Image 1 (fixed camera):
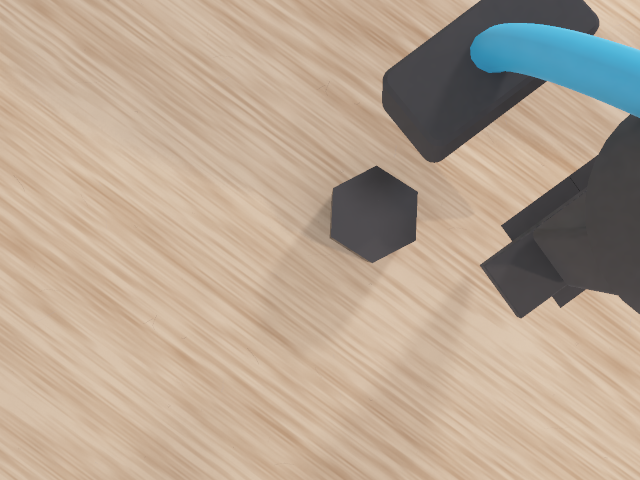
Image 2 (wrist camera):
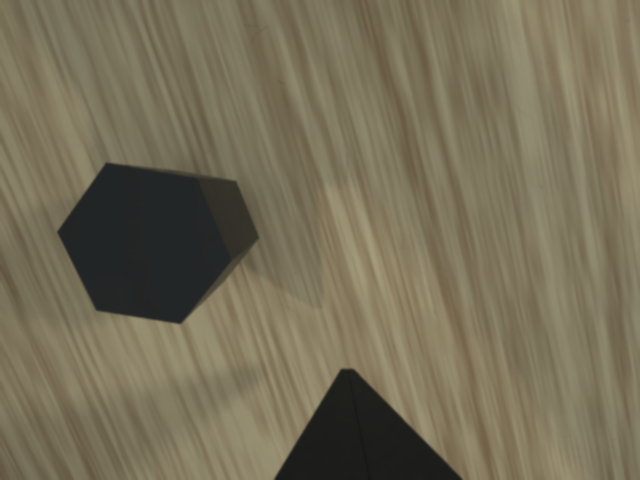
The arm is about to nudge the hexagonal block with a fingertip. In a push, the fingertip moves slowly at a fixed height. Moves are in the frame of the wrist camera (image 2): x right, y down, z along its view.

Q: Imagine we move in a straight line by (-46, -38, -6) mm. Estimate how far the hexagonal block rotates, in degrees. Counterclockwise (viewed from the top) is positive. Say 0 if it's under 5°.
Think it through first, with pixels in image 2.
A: The push goes from (346, 375) to (206, 266).
In image 2, it goes mostly left.
The center of mass is at (177, 235). Projected to the push's height, it's at (169, 238).
The push's line passes through the center of mass.
Pushing left, through the center of mass, slides it with almost no turn.
Answer: 0
